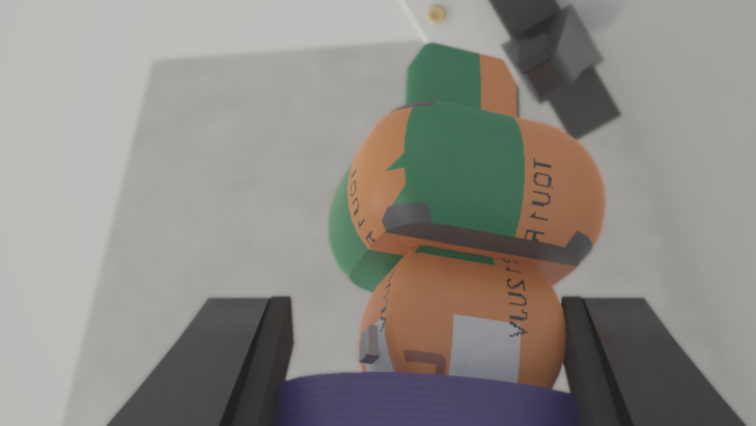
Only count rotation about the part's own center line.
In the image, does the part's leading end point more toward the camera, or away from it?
Away
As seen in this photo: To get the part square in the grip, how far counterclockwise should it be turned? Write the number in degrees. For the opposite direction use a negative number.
20
